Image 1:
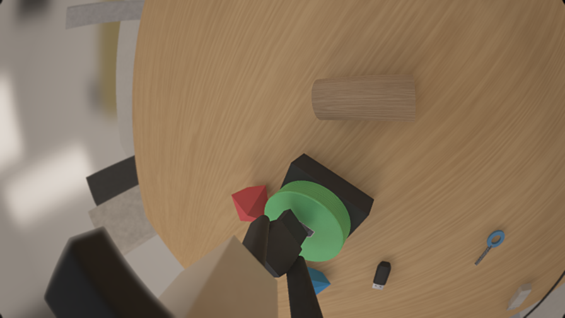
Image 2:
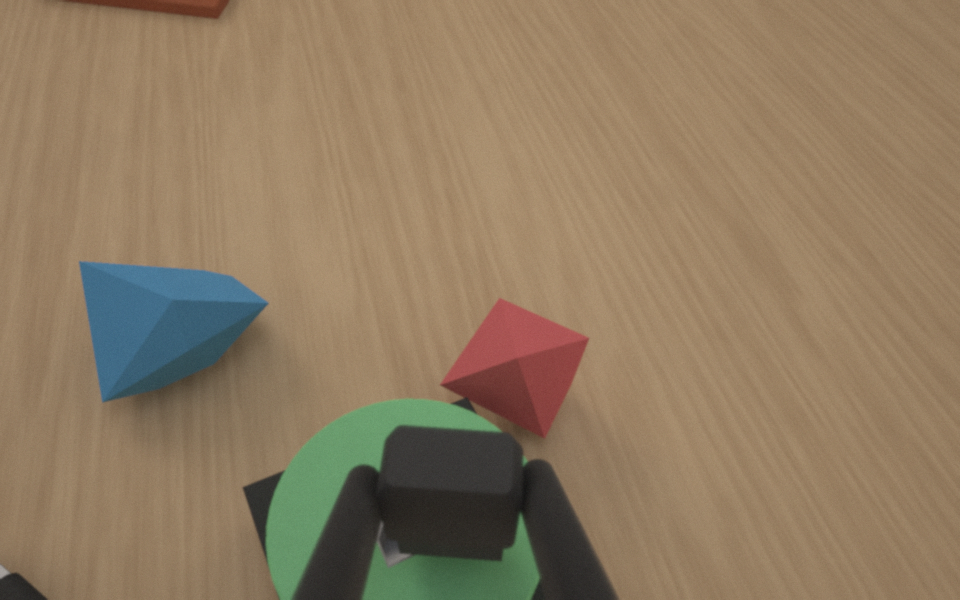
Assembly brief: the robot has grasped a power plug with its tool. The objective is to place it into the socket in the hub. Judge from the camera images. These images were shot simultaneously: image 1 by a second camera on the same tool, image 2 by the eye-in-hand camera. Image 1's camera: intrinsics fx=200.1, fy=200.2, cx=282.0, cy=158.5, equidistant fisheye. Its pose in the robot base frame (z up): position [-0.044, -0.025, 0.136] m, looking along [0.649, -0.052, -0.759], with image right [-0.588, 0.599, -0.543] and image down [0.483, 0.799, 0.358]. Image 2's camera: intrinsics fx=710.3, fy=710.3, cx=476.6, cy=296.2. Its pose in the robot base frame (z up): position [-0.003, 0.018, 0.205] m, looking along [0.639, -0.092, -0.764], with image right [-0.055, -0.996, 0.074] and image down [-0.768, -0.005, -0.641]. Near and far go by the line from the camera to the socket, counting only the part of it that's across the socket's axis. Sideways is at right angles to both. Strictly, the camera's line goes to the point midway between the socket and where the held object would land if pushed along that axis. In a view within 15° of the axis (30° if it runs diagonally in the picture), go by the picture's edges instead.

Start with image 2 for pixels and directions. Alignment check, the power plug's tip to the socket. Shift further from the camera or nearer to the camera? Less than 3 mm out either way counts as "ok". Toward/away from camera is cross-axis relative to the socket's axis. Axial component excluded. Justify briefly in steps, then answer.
Image 2: tip at (452, 534), socket at (425, 522)
Image 1: tip at (294, 223), socket at (298, 226)
Let g be the gap along the axis, d the offset away from image 2's camera, and s the offset to the right in image 2
s ≈ 6.4 mm
In image 2 it looks -2.4 mm out along the axis: 0.38 g + 0.92 d - 0.04 s = -2.4
In image 1 it looks -0.1 mm out along the axis: 0.77 g + 0.57 d - 0.28 s = -0.1
Solving: g = 5.7 mm, d = -4.7 mm
So: further
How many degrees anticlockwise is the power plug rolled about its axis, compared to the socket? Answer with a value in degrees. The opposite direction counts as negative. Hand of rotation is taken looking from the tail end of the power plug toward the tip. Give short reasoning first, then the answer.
Across its tip, its midline runs from (402, 531) to (502, 538)
Matched to the socket, that would run from (406, 557) to (496, 512)
So it's rolled about 31° clockwise
So: -31
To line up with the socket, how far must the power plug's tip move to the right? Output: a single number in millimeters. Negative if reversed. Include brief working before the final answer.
Tip at (452, 534), socket at (425, 522)
Gap along the axis ≈ 5.6 mm
Pushed straight in, it lands at (451, 544)
Its miss has a component of 27.2 px to the right
Scale that way ≈ 4.23 px/mm
Offset = 27.2 / 4.23 = 6.4 mm
So: -6.4
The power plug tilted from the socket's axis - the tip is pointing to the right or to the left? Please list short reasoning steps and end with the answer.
Tip at (452, 534)
30 mm back along its center line: (451, 480)
If it were straight, that would be at (459, 475)
The difference has a component of 8.1 px to the left
At about 5.11 px/mm, that's 8.1 / 5.11 = 1.6 mm
Its tail end leans asin(1.6 / 30) = 3° that way, so its tip points to the right
So: right
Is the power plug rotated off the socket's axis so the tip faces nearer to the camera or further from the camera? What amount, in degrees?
further, 2°
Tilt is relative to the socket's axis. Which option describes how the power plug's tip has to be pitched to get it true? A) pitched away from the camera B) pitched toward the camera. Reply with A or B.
B
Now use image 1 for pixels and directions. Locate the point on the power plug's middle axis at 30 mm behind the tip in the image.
(271, 252)
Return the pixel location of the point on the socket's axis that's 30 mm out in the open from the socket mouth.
(275, 253)
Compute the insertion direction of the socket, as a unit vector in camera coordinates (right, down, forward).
[0.54, -0.36, 0.76]
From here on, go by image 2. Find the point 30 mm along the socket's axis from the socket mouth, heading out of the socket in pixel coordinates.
(428, 464)
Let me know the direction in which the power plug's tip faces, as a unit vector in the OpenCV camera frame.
[-0.02, 0.62, 0.79]
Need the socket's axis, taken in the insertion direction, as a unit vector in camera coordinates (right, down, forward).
[-0.07, 0.64, 0.76]
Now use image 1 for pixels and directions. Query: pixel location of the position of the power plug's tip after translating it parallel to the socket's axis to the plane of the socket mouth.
(298, 218)
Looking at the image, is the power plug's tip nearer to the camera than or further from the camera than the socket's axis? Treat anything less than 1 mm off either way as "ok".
nearer
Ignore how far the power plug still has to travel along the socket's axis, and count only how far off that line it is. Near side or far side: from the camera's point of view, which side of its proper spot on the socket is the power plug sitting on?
Near side
